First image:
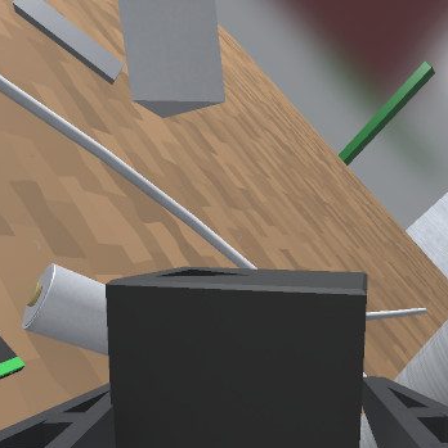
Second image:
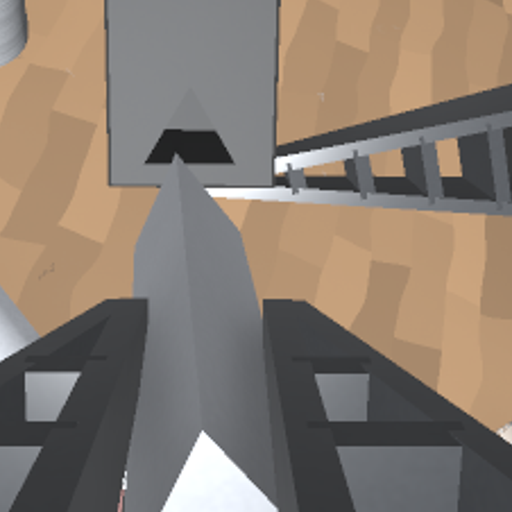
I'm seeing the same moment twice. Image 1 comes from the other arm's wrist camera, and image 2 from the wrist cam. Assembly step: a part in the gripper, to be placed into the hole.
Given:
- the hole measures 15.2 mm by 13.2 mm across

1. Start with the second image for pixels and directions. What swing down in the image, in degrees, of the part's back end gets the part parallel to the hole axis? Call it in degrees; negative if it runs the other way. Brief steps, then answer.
Tip at (183, 211)
50 mm back along its center line: (209, 464)
If it were straight, that would be at (166, 413)
The difference has a component of 54.9 px down in the image
At about 11.58 px/mm, that's 54.9 / 11.58 = 4.7 mm
Its back end leans asin(4.7 / 50) = 5° that way, so its tip points up in the image
Answer: -5

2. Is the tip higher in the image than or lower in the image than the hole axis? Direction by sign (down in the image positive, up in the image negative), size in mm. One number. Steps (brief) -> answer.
Tip at (183, 211), hole at (190, 138)
Gap along the axis ≈ 26.6 mm
Pushed straight in, it lands at (188, 162)
Its miss has a component of 23.5 px down in the image
Scale that way ≈ 5.87 px/mm
Offset = 23.5 / 5.87 = 4.0 mm
Answer: 4.0

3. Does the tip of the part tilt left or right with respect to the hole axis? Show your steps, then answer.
Tip at (183, 211)
50 mm back along its center line: (209, 464)
If it were straight, that would be at (166, 413)
The difference has a component of 41.7 px right
At about 13.13 px/mm, that's 41.7 / 13.13 = 3.2 mm
Its back end leans asin(3.2 / 50) = 4° that way, so its tip points left
Answer: Left

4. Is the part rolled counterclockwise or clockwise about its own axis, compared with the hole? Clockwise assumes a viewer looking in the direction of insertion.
Counterclockwise
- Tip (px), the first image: (174, 107)
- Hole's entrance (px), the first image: (199, 273)
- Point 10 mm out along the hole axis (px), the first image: (198, 212)
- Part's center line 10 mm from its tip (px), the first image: (165, 39)
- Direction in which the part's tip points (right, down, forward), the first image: [0.09, 0.97, 0.21]
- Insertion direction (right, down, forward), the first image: [-0.02, 0.99, 0.16]
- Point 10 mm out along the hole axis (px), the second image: (188, 153)
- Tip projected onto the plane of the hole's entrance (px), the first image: (177, 272)
